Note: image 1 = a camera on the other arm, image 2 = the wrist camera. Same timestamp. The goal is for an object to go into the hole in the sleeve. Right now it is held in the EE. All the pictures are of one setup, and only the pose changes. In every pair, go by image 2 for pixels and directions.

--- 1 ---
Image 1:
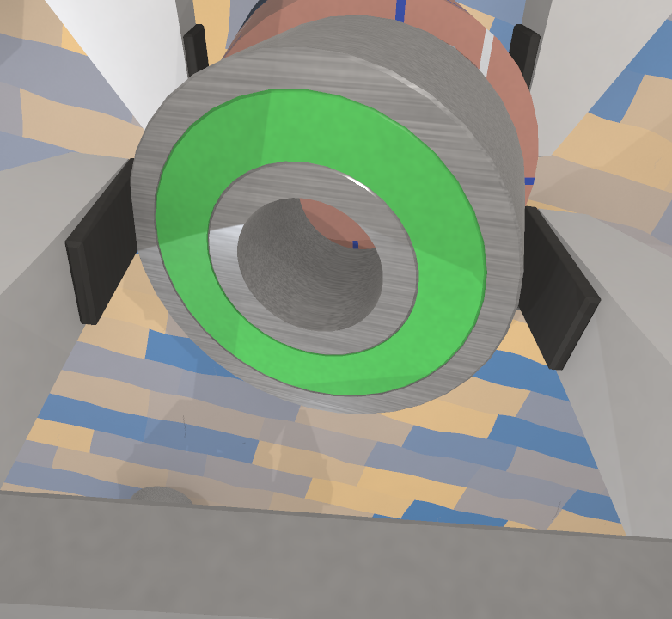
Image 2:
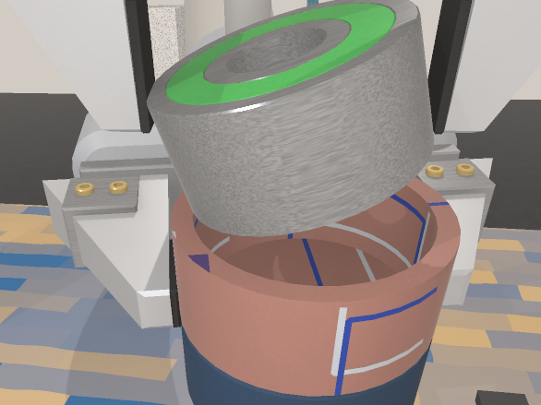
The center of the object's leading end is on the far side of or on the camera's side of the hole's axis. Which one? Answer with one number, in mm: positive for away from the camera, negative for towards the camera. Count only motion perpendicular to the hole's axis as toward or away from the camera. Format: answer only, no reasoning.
+2.0
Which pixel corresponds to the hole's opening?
(313, 212)
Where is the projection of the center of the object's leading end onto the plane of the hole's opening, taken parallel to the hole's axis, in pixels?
(302, 206)

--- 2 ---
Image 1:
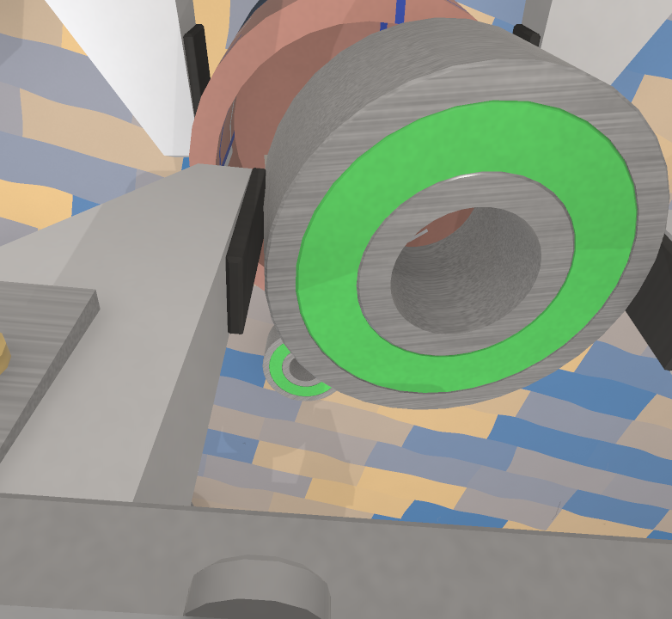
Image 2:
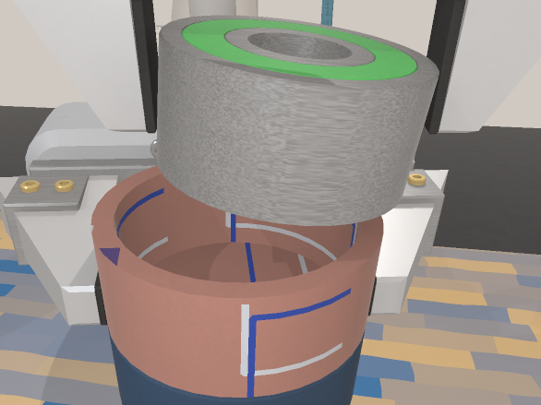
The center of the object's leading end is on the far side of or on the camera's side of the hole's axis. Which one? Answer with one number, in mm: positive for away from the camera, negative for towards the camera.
+3.0
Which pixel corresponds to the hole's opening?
(238, 211)
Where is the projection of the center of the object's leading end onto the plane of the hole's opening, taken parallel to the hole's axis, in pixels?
(278, 205)

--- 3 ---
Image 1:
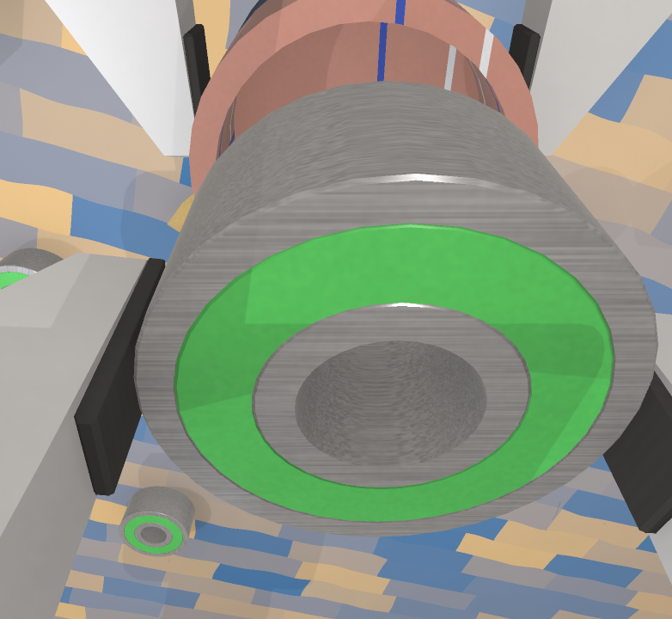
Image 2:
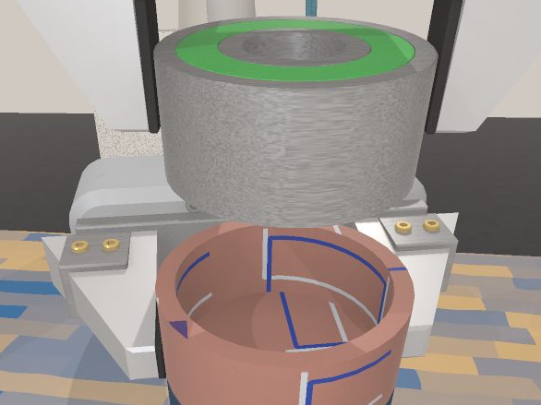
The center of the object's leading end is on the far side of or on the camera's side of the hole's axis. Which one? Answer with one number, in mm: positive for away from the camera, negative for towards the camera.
0.0
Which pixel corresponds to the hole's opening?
(283, 278)
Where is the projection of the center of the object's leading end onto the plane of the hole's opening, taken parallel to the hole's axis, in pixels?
(283, 278)
